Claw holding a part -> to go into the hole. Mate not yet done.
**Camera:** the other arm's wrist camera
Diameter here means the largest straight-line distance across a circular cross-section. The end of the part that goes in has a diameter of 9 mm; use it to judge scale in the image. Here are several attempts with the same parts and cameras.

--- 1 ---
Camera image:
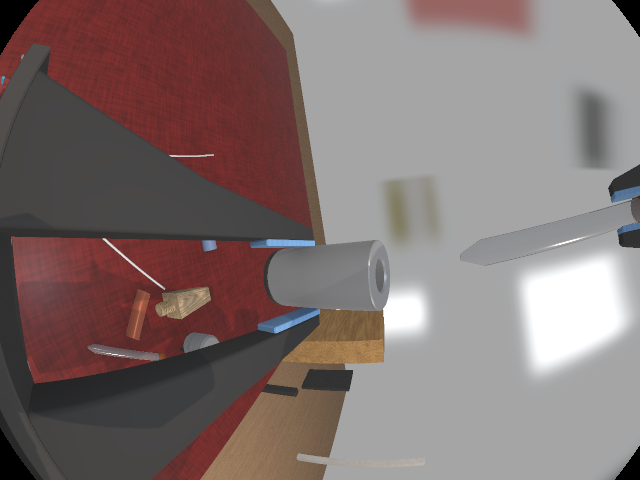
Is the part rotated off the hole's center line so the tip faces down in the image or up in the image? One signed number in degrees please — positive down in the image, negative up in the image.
7

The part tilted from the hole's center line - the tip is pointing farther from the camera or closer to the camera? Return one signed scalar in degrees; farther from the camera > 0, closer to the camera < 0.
-2
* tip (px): (460, 257)
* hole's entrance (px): (381, 275)
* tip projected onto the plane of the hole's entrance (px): (378, 263)
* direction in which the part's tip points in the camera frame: [-0.87, 0.20, 0.46]

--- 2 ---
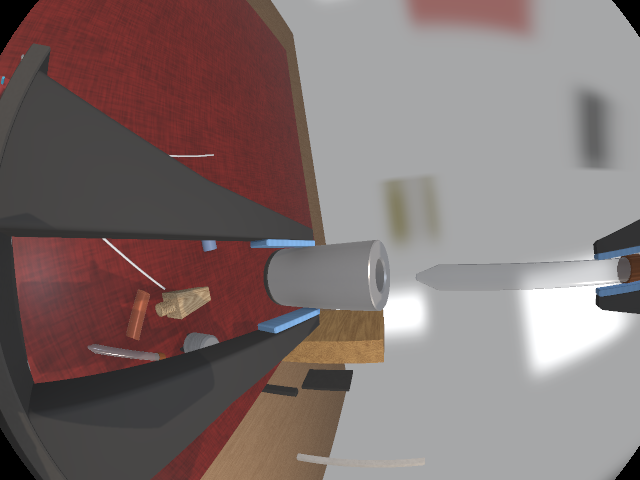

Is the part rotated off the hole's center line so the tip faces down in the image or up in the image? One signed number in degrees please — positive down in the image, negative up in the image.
-4

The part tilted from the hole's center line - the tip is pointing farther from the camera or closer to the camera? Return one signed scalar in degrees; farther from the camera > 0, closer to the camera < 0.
0
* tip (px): (416, 277)
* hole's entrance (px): (381, 275)
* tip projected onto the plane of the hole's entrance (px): (380, 278)
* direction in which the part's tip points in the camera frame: [-0.86, 0.03, 0.51]

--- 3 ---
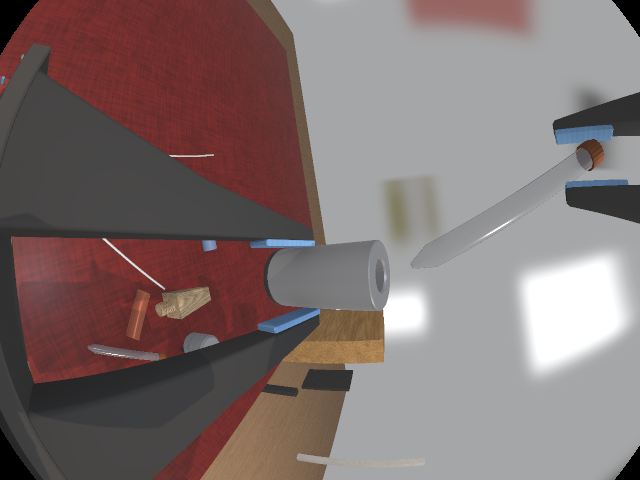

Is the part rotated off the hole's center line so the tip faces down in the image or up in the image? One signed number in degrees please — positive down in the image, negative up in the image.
23

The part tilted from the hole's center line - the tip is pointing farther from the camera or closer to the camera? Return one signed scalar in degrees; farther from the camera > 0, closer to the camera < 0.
-2
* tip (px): (411, 265)
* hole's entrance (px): (381, 275)
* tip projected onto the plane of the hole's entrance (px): (381, 267)
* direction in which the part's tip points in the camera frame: [-0.80, 0.47, 0.38]

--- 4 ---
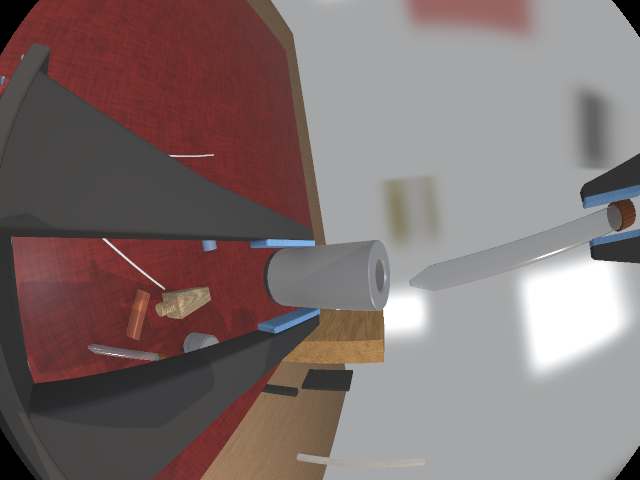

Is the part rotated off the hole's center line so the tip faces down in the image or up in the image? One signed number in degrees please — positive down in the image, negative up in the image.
10

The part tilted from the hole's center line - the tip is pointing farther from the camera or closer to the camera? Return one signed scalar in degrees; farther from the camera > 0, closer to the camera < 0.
0
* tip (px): (410, 283)
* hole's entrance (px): (381, 275)
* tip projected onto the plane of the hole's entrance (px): (379, 284)
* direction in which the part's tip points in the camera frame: [-0.85, 0.26, 0.46]

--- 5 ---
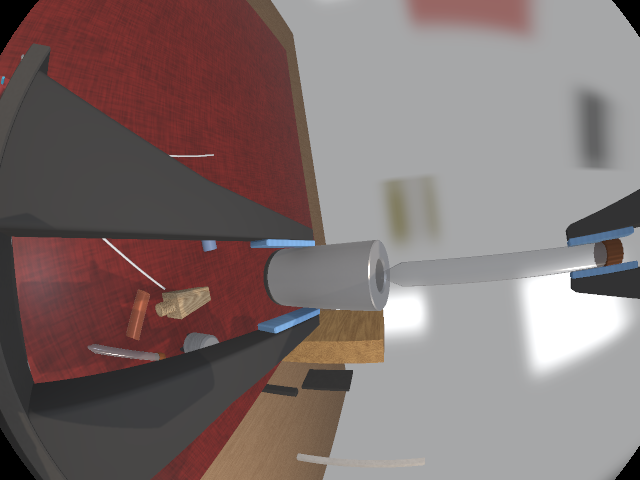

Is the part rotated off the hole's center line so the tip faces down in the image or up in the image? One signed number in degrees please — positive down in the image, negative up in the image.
0

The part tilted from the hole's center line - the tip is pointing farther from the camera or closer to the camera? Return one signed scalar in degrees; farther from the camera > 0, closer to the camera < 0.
0
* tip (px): (381, 275)
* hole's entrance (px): (381, 275)
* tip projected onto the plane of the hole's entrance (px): (381, 275)
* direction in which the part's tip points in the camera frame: [-0.86, 0.09, 0.50]

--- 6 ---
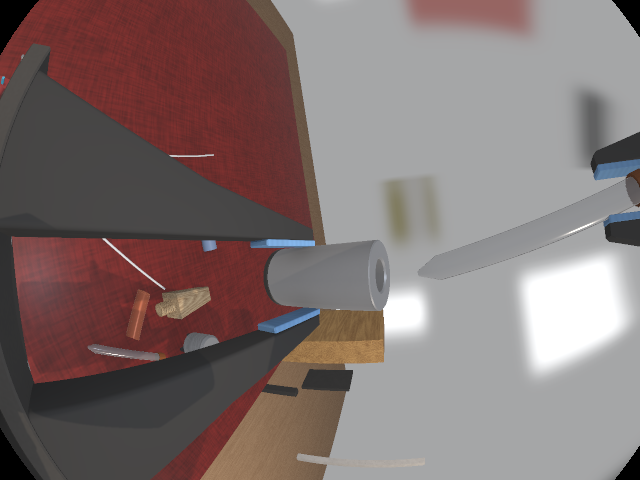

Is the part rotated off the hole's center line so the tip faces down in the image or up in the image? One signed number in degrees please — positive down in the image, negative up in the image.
11

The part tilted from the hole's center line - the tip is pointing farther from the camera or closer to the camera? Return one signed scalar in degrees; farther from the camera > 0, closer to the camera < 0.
14
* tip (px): (418, 273)
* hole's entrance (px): (381, 275)
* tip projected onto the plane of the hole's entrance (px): (383, 275)
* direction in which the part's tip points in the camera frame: [-0.70, 0.31, 0.65]

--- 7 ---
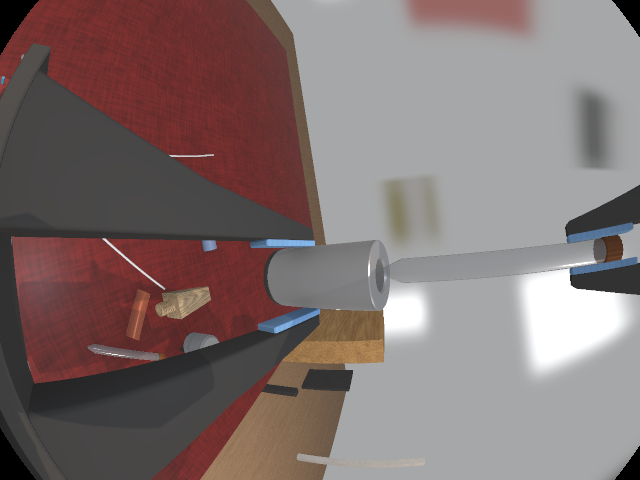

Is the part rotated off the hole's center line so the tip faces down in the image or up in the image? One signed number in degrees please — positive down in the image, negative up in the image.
0

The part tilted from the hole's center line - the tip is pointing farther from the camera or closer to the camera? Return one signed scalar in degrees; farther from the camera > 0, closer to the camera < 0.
0
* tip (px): (381, 271)
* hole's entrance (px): (381, 275)
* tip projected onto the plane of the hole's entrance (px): (381, 271)
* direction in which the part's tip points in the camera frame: [-0.86, 0.09, 0.50]

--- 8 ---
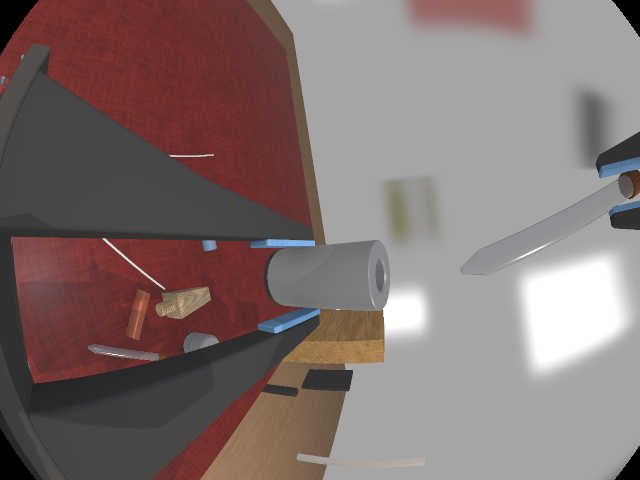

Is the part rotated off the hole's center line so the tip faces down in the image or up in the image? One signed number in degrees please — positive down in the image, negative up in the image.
16

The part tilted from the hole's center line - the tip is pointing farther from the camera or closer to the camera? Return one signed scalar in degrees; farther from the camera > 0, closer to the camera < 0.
-4
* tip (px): (461, 271)
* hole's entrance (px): (381, 275)
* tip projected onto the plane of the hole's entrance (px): (377, 276)
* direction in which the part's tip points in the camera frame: [-0.85, 0.35, 0.38]
